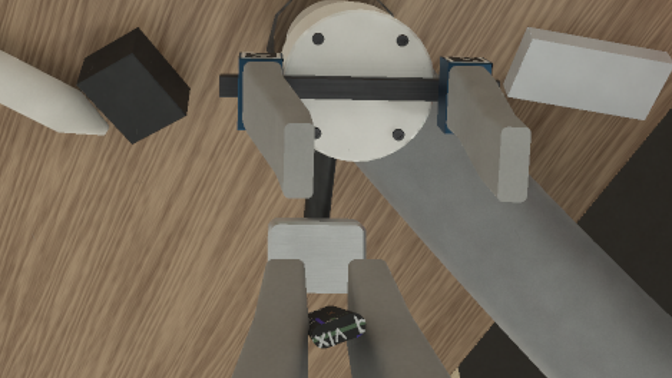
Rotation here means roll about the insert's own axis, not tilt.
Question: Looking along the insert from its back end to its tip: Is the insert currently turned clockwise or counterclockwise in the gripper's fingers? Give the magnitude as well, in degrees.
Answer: 20° counterclockwise
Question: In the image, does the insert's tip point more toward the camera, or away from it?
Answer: Away
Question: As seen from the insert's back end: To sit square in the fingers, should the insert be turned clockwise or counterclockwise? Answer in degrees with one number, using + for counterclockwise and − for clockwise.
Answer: -20
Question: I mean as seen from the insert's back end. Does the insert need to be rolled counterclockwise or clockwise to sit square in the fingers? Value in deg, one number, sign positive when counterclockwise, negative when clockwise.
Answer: -20
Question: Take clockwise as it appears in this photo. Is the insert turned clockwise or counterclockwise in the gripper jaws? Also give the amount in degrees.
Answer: 20° counterclockwise
